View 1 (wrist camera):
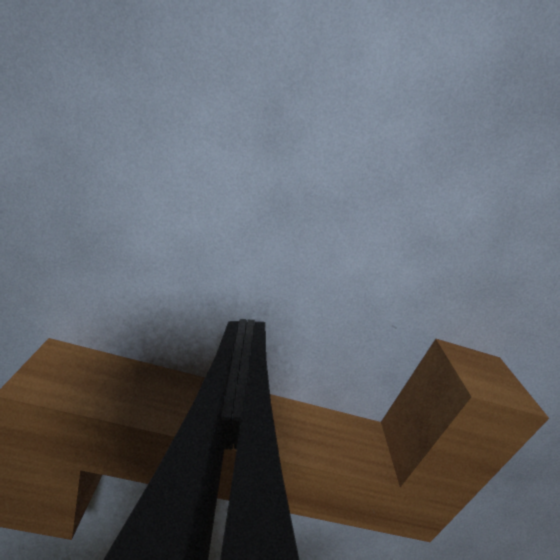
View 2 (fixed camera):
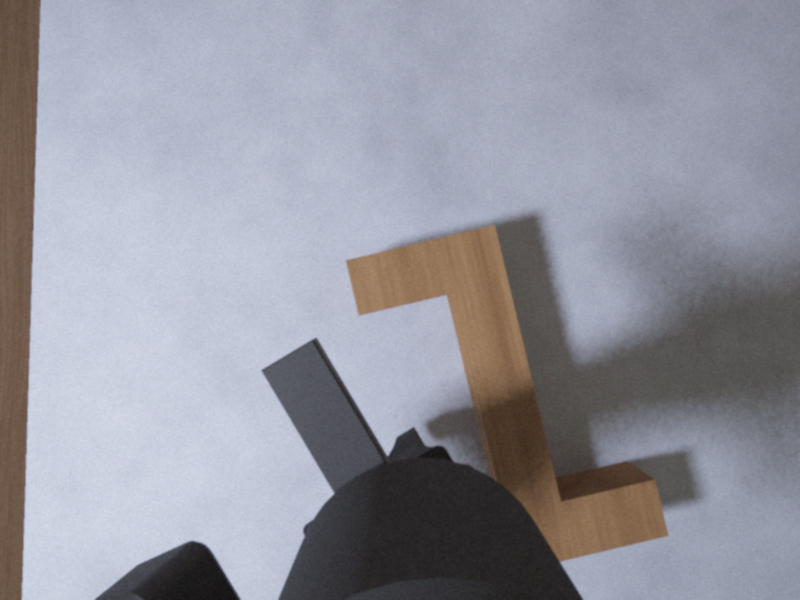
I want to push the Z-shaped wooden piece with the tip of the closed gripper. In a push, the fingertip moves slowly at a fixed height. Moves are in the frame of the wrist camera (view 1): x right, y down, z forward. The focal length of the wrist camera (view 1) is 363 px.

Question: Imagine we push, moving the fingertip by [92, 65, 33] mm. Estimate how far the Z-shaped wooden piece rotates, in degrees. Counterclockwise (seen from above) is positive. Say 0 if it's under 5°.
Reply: -16

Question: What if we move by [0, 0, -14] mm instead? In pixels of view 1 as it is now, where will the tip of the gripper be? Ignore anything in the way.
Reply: [243, 339]

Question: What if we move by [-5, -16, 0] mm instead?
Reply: [232, 281]

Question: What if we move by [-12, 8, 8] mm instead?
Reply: [213, 351]
